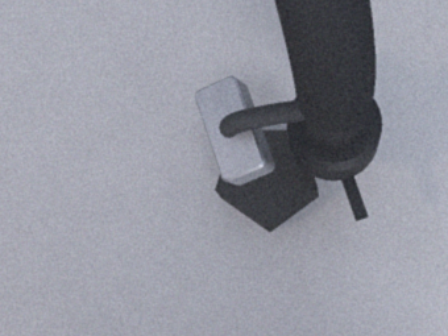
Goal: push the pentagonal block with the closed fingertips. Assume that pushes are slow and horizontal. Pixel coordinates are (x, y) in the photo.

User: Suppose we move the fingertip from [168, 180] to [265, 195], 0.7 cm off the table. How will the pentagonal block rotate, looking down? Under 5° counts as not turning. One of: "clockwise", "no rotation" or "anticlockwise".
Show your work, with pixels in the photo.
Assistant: In the photo, it goes mostly right.
The center of mass is at [268, 177].
The push's line passes below the center of mass.
Pushing right, below the center of mass, turns it counterclockwise.
Answer: anticlockwise
